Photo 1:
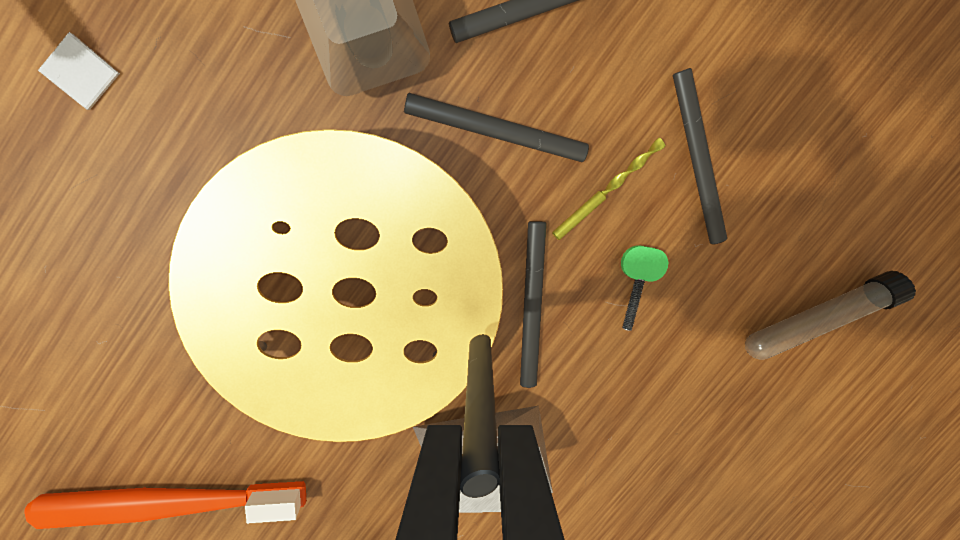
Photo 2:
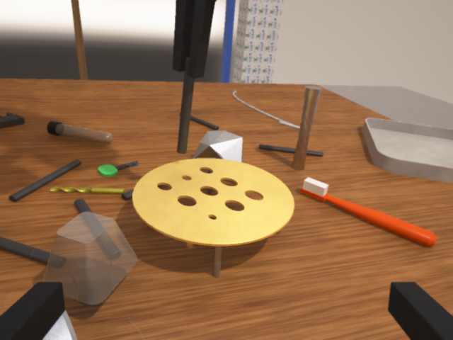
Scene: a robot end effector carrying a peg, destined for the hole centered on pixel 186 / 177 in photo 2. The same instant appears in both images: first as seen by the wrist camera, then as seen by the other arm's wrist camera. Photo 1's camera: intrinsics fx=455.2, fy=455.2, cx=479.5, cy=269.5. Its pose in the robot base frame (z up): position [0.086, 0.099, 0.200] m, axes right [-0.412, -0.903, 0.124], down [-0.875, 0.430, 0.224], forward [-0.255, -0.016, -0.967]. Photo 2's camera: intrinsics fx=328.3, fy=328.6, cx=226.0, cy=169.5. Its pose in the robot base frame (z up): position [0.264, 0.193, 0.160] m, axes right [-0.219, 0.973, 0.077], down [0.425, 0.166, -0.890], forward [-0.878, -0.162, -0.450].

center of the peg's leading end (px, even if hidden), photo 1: [480, 341]
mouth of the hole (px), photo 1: [425, 297]
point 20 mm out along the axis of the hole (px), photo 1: [425, 314]
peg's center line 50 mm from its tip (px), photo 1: [480, 410]
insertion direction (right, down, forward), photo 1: [-0.12, -0.22, 0.97]
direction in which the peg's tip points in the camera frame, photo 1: [0.00, -0.20, 0.98]
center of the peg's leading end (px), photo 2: [181, 152]
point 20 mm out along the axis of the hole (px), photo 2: [187, 155]
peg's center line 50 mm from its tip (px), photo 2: [187, 96]
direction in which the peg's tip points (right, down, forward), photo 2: [-0.16, 0.84, 0.53]
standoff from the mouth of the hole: 11.5 mm
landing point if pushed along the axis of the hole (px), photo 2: [181, 164]
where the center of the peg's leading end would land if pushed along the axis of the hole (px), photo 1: [476, 330]
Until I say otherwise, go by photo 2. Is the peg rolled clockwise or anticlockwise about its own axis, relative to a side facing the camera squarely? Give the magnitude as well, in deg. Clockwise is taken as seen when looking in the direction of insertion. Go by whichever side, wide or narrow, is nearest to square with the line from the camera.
Can't tell exactly from this view: probably between 23° clockwise and 24° anticlockwise. I'd look again from closer, or from another side.
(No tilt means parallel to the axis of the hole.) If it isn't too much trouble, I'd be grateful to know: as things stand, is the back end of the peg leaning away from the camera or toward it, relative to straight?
Toward
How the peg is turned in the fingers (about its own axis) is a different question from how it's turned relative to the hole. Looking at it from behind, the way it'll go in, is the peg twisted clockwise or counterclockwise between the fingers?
counterclockwise
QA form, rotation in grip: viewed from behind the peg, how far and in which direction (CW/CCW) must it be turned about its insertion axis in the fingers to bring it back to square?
25° CW
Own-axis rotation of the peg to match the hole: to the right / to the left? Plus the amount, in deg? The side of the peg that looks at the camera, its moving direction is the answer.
left, 31°
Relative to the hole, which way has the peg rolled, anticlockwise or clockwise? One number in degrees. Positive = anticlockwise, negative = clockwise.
31
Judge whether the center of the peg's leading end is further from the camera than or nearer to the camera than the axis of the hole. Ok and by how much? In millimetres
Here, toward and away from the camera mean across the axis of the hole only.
further, 23.8 mm
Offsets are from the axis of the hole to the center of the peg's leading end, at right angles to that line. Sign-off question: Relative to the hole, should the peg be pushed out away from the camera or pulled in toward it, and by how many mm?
In toward the camera, 23.8 mm
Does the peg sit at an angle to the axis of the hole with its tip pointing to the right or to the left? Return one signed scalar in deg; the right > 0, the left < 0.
-4
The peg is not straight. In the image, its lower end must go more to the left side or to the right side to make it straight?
right
